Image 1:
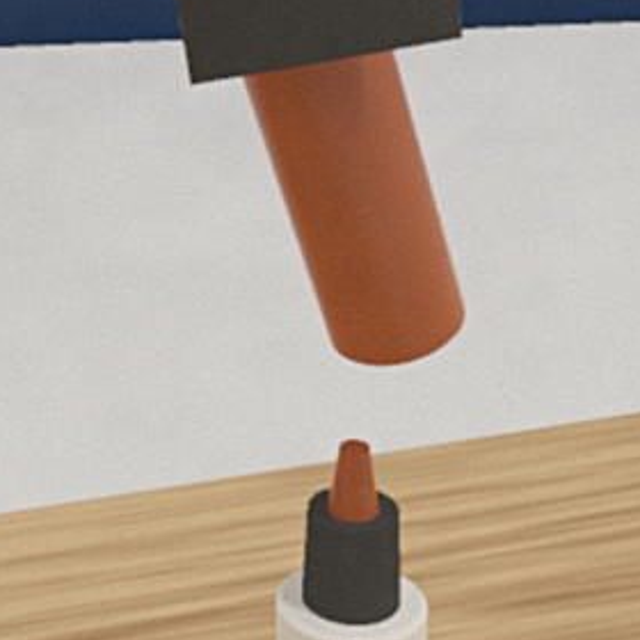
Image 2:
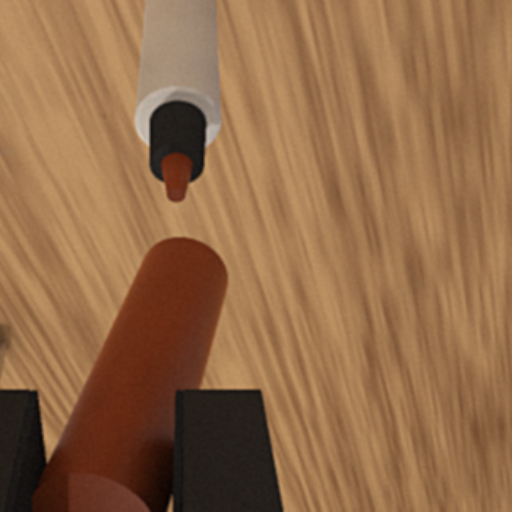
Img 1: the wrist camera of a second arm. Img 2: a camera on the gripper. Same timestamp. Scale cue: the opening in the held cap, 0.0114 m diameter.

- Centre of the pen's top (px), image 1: (354, 446)
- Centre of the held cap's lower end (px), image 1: (396, 324)
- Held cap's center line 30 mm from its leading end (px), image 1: (320, 77)
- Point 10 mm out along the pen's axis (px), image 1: (356, 360)
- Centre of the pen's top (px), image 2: (176, 195)
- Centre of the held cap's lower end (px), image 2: (184, 275)
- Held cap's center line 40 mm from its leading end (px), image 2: (111, 474)
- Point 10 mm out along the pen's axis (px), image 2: (175, 241)
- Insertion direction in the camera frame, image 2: [0.00, -0.59, 0.81]
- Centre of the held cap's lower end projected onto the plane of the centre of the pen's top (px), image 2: (185, 213)
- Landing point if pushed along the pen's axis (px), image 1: (392, 438)
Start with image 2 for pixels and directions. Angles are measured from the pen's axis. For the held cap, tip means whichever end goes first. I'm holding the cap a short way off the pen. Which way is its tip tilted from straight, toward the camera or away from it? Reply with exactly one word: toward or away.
away
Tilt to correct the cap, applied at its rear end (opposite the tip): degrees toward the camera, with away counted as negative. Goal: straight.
-16°
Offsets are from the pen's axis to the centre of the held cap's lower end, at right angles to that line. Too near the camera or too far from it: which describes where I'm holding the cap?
Too far from it.
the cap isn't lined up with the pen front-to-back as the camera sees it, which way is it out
back, away from the camera
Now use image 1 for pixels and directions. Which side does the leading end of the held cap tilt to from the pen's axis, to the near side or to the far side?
Far side
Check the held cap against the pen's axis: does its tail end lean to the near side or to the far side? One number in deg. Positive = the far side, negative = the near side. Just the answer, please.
-14
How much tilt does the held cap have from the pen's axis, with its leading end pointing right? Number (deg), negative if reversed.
14
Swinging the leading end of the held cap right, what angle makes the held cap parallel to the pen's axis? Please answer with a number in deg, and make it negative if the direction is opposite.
-14
